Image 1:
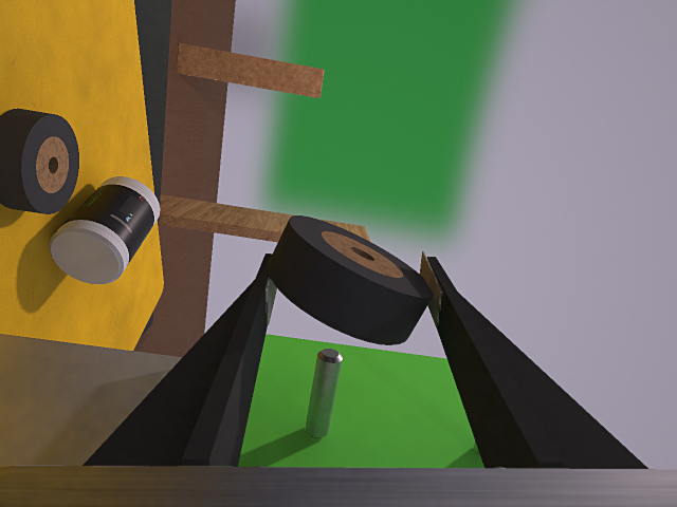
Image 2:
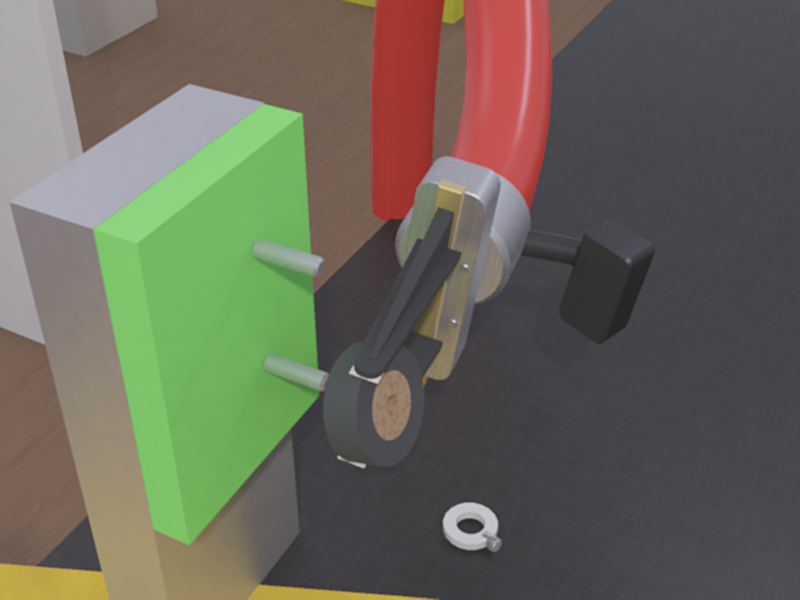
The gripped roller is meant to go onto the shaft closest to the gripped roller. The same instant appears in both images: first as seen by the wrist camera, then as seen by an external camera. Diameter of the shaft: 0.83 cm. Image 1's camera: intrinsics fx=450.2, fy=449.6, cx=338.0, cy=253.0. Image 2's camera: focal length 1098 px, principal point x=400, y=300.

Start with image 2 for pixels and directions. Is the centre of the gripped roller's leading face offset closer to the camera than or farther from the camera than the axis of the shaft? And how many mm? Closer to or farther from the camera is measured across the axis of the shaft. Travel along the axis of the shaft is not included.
closer, 3 mm

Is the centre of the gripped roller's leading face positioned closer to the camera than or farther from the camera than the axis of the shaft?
closer

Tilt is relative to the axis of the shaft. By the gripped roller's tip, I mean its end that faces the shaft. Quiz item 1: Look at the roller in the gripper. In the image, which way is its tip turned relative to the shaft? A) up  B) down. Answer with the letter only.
B

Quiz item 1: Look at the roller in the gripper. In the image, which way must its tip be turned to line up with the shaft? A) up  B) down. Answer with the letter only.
A

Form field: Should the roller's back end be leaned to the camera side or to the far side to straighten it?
The back end should be leaned 13° to the far side.

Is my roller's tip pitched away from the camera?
Yes.
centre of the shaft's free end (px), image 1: x=330, y=352
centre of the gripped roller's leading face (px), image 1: x=338, y=299
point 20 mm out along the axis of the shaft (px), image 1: x=340, y=296
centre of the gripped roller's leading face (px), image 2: x=358, y=401
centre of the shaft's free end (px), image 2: x=327, y=383
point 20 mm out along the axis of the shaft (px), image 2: x=368, y=397
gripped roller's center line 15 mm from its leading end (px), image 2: x=388, y=404
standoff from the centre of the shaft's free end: 17 mm
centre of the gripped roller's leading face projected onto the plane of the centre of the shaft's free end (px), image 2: x=322, y=389
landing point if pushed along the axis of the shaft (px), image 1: x=329, y=346

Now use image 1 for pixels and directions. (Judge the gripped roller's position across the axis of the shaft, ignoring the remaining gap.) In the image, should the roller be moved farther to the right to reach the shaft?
Yes
